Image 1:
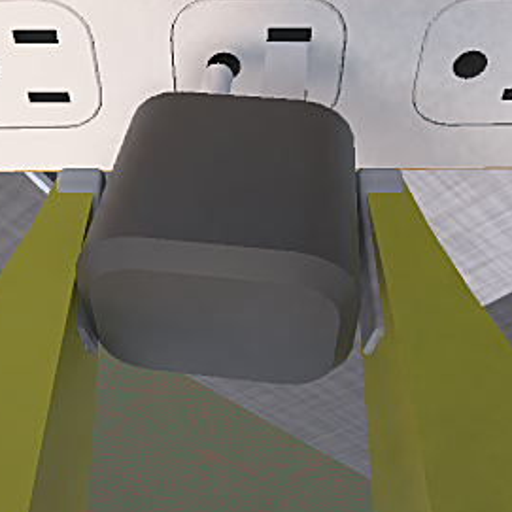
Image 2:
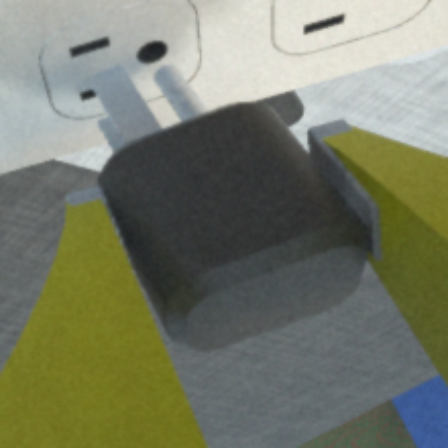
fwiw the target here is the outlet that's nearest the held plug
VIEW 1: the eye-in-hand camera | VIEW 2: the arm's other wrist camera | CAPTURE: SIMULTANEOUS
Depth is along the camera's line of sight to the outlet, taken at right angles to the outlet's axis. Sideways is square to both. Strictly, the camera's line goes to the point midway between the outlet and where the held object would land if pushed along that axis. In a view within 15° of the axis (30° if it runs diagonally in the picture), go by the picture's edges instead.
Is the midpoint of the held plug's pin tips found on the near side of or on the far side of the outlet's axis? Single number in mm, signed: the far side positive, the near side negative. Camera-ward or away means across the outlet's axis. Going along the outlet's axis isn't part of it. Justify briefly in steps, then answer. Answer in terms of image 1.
Image 1: tip at [254, 76], outlet at [257, 66]
Image 2: tip at [134, 84], outlet at [121, 61]
Let g be the gap along the axis, d the offset away from image 1's camera, and s the offset to the right in image 1
s ≈ -0.7 mm
In image 1 it looks 1.6 mm out along the axis: 0.56 g + 0.83 d = 1.6
In image 2 it looks 4.8 mm out along the axis: 0.74 g - 0.67 d - 0.06 s = 4.8
Solving: g = 5.1 mm, d = -1.5 mm
=> -1.5
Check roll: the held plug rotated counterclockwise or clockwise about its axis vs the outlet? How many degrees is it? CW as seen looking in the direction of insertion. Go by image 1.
Clockwise, 1 degree
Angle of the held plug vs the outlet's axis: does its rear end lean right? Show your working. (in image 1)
Tip at [254, 76]
30 mm back along its center line: [233, 206]
If it were straight, that would be at [261, 208]
The difference has a component of 27.6 px left
At about 7.7 px/mm, that's 27.6 / 7.7 = 3.6 mm
Its rear end leans asin(3.6 / 30) = 7° that way, so its tip points right
=> No
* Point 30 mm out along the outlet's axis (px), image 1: [265, 188]
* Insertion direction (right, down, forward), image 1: [0.00, -0.63, 0.78]
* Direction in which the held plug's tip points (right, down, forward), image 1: [0.12, -0.62, 0.78]
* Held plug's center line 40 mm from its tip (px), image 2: [244, 255]
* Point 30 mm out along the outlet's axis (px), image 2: [174, 184]
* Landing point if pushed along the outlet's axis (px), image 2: [126, 65]
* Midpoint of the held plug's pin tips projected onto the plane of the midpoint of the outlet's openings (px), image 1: [253, 59]
